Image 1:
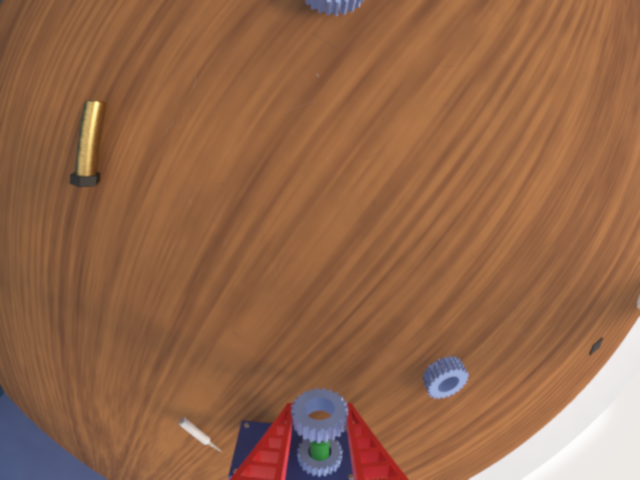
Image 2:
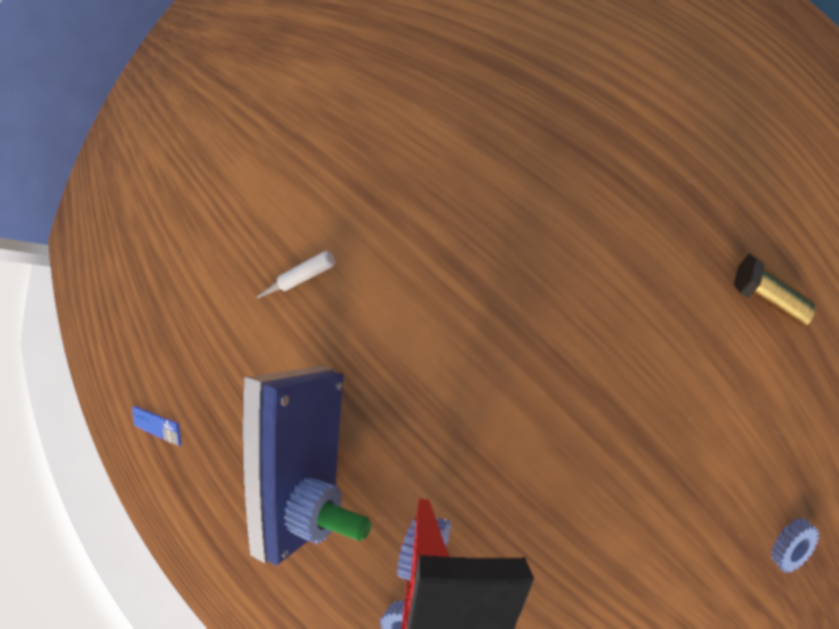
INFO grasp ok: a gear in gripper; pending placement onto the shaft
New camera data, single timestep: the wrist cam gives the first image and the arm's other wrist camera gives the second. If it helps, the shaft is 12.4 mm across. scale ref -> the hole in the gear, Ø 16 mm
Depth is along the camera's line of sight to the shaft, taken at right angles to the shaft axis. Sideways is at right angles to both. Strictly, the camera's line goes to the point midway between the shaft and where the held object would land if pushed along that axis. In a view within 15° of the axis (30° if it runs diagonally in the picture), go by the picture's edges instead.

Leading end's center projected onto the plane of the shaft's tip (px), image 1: (319, 438)
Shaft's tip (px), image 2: (367, 530)
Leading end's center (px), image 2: (410, 545)
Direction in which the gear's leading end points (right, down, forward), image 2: [-0.94, -0.11, 0.32]
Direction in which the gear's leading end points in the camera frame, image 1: [0.00, 0.95, 0.32]
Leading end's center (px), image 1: (319, 421)
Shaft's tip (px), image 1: (319, 436)
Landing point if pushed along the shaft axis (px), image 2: (366, 531)
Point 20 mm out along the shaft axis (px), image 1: (319, 420)
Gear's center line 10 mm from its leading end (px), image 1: (319, 411)
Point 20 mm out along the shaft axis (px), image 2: (409, 543)
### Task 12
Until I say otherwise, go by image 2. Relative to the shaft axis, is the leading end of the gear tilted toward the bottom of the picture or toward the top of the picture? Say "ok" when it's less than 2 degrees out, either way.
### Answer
ok
